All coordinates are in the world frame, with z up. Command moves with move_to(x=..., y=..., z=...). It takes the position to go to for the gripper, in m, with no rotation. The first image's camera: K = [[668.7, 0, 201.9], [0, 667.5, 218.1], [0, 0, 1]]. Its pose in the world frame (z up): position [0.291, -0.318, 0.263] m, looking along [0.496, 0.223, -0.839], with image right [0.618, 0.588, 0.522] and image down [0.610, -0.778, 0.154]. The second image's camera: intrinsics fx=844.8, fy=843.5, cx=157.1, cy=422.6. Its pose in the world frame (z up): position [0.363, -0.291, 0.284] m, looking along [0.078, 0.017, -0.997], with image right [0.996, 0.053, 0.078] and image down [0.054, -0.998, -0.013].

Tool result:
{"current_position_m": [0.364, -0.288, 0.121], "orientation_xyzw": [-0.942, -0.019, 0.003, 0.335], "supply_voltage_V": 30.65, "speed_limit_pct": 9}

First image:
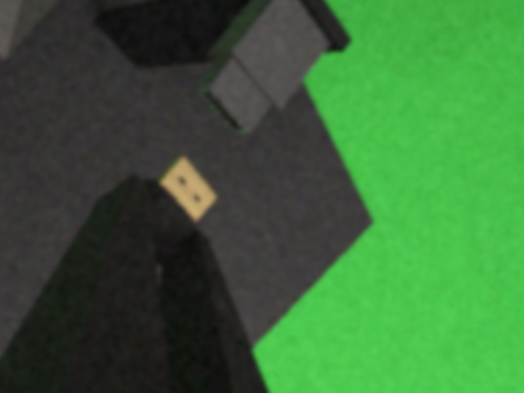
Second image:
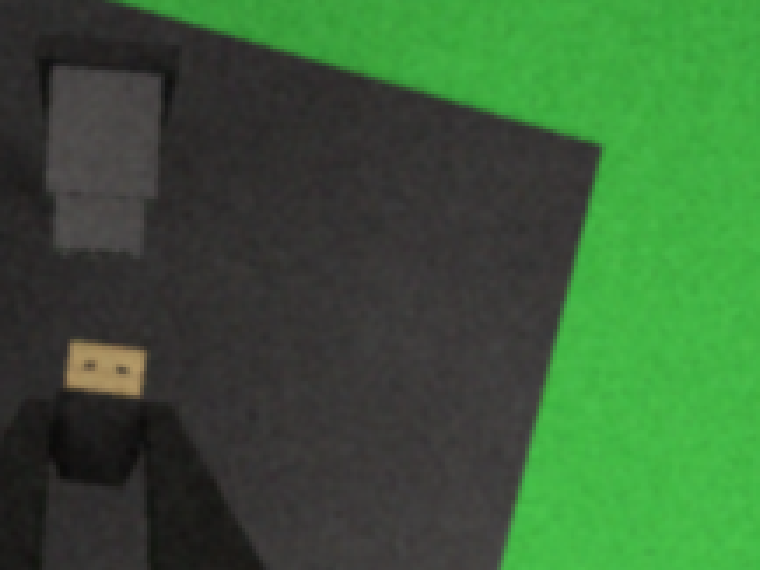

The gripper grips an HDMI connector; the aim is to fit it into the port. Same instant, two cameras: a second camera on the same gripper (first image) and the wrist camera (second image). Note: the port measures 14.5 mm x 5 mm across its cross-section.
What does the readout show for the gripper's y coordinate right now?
-0.288 m
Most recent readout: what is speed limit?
9%
